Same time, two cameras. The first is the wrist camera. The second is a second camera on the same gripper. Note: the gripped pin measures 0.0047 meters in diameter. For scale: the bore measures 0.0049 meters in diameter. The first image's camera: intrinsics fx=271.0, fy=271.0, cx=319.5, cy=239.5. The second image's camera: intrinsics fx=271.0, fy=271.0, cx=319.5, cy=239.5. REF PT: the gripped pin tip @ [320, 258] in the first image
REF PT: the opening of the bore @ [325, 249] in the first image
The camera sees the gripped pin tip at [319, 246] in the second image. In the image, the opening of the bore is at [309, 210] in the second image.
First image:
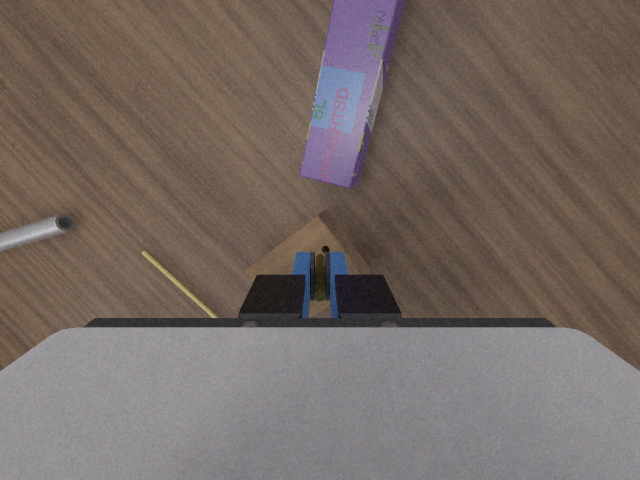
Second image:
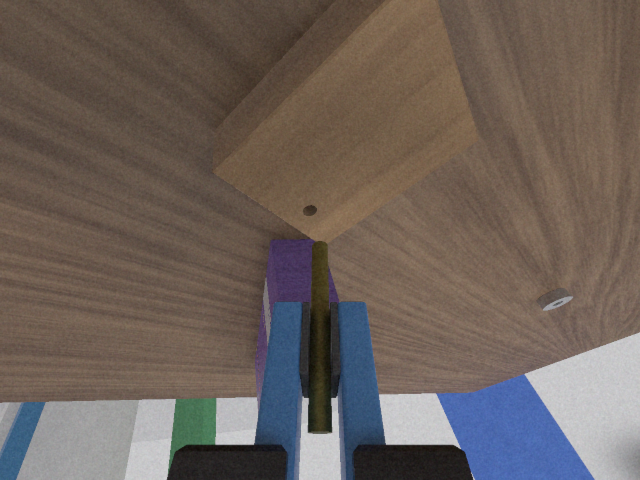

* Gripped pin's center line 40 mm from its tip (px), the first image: [320, 290]
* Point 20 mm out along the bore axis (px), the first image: [317, 260]
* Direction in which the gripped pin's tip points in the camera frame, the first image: [0.00, -0.25, 0.97]
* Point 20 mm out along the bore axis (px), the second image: [323, 257]
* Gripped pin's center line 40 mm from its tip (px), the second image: [319, 401]
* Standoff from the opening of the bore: 15.6 mm
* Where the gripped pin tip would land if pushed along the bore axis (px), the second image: [309, 210]
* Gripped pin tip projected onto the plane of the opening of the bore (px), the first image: [325, 249]
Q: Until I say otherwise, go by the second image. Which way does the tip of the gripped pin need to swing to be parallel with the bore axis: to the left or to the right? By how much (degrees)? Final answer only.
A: Left, 12.6°
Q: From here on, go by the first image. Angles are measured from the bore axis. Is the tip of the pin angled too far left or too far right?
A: Too far left
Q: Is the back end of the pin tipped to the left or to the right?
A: right
